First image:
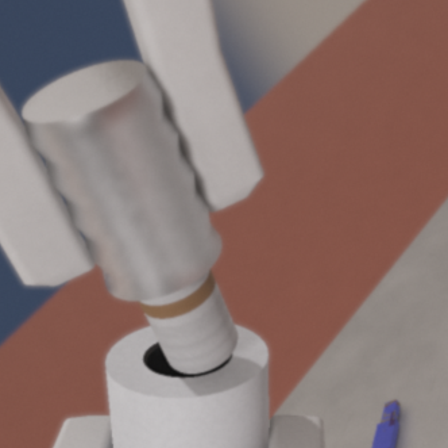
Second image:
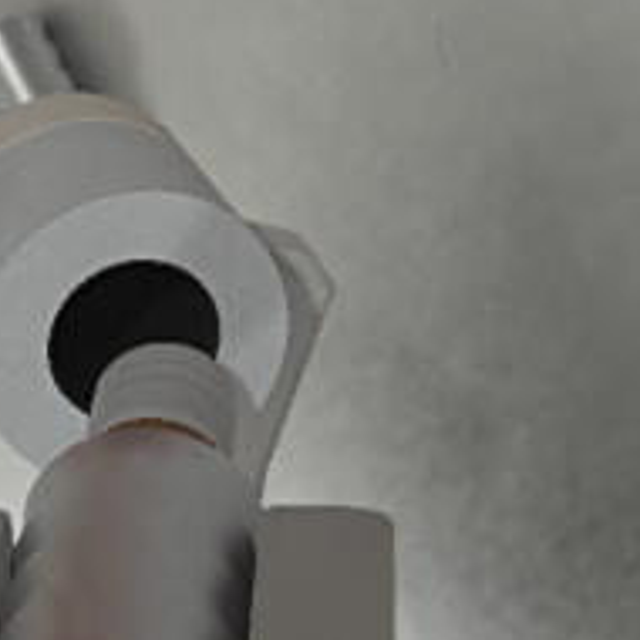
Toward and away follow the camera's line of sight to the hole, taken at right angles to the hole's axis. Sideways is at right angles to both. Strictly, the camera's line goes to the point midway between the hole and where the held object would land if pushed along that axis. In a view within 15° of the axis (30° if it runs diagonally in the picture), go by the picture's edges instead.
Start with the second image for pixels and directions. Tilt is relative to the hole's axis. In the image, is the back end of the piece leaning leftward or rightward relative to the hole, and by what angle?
Leftward, 20°
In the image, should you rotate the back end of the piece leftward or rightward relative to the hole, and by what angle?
Rightward, 20°
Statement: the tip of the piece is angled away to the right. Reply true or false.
true
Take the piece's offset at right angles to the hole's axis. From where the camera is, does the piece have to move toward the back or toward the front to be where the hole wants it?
front
